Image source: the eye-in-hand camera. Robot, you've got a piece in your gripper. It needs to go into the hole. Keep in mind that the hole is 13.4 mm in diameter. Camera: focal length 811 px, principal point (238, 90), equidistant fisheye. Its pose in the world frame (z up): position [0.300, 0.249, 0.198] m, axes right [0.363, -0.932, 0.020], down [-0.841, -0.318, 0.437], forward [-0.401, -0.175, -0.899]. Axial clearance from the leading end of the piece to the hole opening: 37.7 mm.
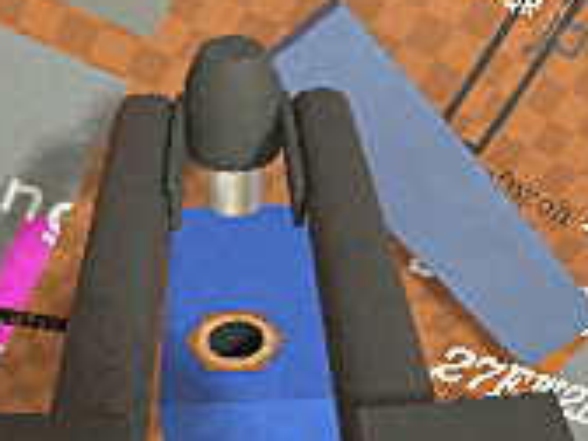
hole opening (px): (235, 339)
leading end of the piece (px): (236, 205)
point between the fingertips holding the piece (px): (233, 111)
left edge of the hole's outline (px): (207, 340)
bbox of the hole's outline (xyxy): [207, 320, 264, 359]
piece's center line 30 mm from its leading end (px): (231, 75)
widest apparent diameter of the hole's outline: 57 px
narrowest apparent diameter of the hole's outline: 38 px
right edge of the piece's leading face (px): (257, 204)
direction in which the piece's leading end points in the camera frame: [0.03, 0.90, 0.44]
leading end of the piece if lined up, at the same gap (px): (230, 208)
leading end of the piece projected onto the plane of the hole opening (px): (241, 336)

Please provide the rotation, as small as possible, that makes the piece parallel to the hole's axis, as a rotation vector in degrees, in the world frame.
[0, 0, 0]

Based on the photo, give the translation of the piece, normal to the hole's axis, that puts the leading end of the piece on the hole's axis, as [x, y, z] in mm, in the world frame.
[-0.5, 1.1, 1.0]

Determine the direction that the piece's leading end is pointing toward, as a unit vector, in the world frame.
[-0.92, -0.39, 0.00]

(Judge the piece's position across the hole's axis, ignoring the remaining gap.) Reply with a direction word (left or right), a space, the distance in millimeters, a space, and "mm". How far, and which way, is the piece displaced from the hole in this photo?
right 1.3 mm

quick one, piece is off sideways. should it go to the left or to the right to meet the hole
to the left
